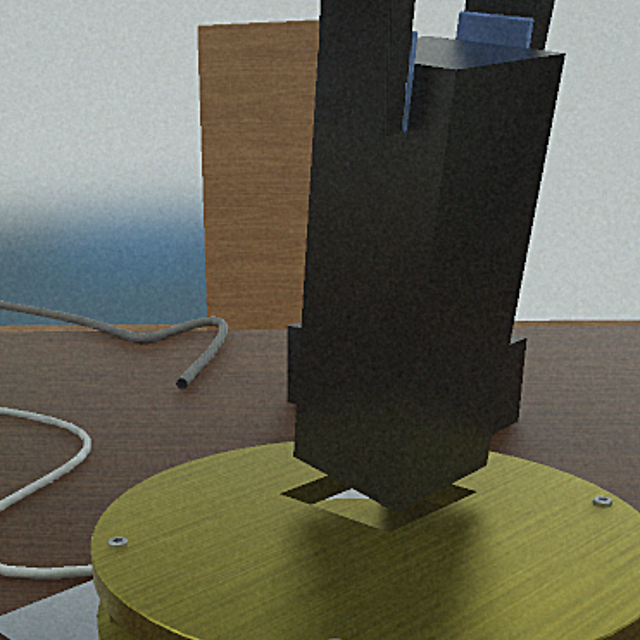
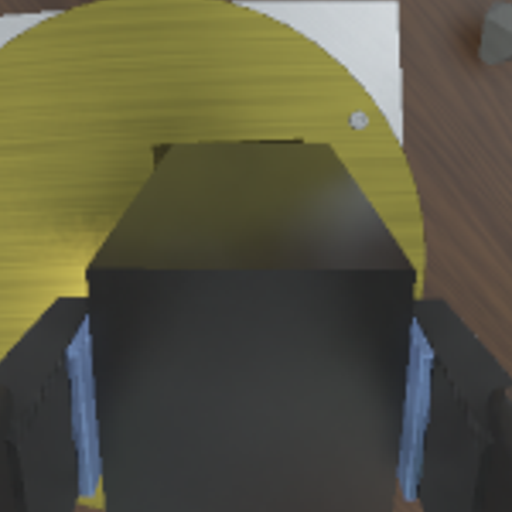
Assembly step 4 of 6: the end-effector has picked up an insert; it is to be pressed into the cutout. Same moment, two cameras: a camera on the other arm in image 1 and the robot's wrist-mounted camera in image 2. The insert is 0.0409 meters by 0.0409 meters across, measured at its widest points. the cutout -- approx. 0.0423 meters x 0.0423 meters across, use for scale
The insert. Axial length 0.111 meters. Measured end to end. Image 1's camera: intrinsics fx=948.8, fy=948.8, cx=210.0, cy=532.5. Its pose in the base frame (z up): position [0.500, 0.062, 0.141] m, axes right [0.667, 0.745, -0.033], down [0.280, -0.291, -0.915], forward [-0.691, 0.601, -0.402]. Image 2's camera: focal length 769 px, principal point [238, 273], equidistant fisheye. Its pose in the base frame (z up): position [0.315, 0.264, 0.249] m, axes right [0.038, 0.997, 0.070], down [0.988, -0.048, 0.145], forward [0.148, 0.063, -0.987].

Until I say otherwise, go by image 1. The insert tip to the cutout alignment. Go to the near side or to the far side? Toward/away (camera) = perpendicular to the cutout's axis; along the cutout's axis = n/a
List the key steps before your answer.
Tip at [389, 461], cutout at [377, 492]
Gap along the axis ≈ 8.9 mm
Pushed straight in, it lands at [388, 488]
Its miss has a component of 4.4 px to the far side
Scale that way ≈ 1.19 px/mm
Offset = 4.4 / 1.19 = 3.7 mm
Answer: near side

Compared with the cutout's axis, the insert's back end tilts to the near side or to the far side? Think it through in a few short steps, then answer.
If it were straight, the insert would be seen about 71° from end-on
It's seen about 61° from end-on
Its back end leans 71 - 61 = 10° to the near side, so its tip points to the far side
Answer: near side

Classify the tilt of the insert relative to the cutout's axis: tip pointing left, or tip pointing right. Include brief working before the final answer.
Tip at [389, 461]
50 mm back along its center line: [409, 301]
If it were straight, that would be at [396, 292]
The difference has a component of 12.5 px right
At about 3.68 px/mm, that's 12.5 / 3.68 = 3.4 mm
Its back end leans asin(3.4 / 50) = 4° that way, so its tip points left
Answer: left

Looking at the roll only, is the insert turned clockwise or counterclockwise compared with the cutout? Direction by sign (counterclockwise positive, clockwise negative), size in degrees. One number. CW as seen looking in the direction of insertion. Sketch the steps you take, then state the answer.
Across its tip, its midline runs from [339, 436] to [443, 488]
Matched to the cutout, that would run from [338, 437] to [444, 487]
So it's rolled about 2° clockwise
Answer: -2
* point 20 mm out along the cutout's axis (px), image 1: [380, 429]
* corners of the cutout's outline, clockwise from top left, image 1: [279, 493], [368, 459], [478, 491], [389, 532]
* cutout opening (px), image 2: [231, 216]
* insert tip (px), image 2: [251, 218]
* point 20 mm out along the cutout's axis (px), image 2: [236, 222]
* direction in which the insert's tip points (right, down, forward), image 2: [0.02, -0.30, 0.95]
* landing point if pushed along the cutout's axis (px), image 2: [248, 216]

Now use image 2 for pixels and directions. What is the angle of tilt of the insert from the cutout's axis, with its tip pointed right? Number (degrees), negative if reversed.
5

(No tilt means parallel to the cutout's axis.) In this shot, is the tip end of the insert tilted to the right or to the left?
It's tilted to the right.
